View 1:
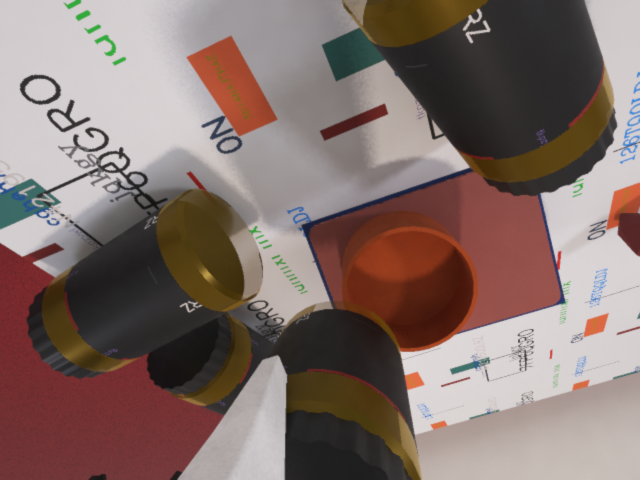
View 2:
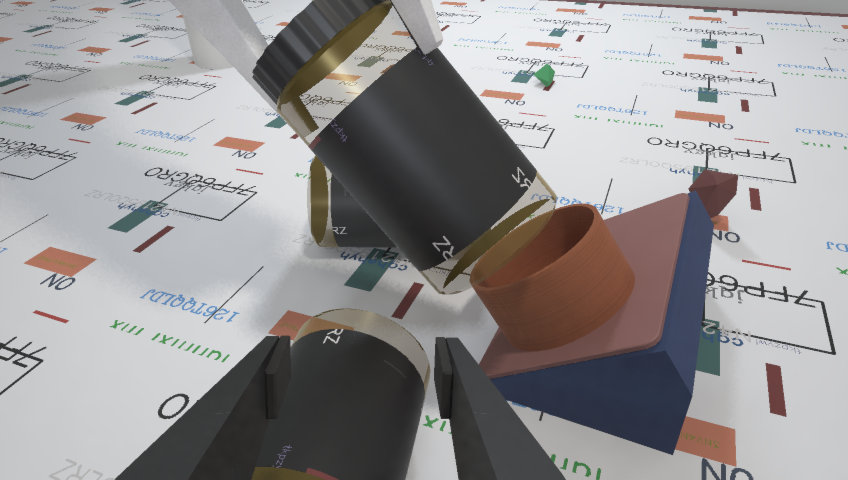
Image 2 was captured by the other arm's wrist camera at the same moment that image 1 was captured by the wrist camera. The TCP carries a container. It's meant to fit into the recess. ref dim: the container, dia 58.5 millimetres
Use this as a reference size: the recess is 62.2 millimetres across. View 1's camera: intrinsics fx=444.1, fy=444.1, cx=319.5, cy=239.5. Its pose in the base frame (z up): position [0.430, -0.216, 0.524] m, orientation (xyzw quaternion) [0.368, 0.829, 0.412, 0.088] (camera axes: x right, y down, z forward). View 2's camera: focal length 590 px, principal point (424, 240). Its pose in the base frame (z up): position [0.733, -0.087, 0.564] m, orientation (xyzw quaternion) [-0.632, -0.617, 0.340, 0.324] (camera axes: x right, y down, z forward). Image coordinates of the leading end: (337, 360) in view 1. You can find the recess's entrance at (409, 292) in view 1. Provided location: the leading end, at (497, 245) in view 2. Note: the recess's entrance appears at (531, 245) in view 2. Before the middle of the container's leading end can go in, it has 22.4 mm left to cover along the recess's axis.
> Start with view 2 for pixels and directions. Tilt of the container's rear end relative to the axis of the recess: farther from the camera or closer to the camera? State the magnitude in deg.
Farther, 3 deg

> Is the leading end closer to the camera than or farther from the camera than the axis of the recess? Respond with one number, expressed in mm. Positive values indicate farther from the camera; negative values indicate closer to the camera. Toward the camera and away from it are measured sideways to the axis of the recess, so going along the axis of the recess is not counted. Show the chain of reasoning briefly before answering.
View 2: leading end at (497, 245), recess at (531, 245)
View 1: leading end at (337, 360), recess at (409, 292)
Let g be the gap along the axis, d the offset away from view 2's camera, and s the offset to the right in view 2
s ≈ -12.0 mm
In view 2 it looks 6.6 mm out along the axis: 0.94 g + 0.35 d + 0.01 s = 6.6
In view 1 it looks -42.0 mm across the axis (right is positive): 0.87 d + 0.5 s = -42.0
Solving: g = 22.6 mm, d = -41.4 mm
Final answer: -41.4

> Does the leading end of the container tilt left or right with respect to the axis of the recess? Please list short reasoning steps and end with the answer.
Leading end at (497, 245)
50 mm back along its center line: (412, 145)
If it were straight, that would be at (427, 135)
The difference has a component of 17.9 px left
At about 2.73 px/mm, that's 17.9 / 2.73 = 6.6 mm
Its rear end leans asin(6.6 / 50) = 8° that way, so its leading end points right
Final answer: Right

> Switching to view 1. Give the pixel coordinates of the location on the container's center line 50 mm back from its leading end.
(327, 420)

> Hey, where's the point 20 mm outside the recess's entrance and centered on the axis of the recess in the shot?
(416, 309)

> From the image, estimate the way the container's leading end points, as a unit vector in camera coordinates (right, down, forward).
[0.11, -0.15, 0.98]

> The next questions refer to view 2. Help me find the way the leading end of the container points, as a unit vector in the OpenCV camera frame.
[0.65, 0.74, 0.17]

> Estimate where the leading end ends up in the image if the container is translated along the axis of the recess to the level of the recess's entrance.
(526, 291)

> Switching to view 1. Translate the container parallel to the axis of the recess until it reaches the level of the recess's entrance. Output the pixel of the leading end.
(337, 337)
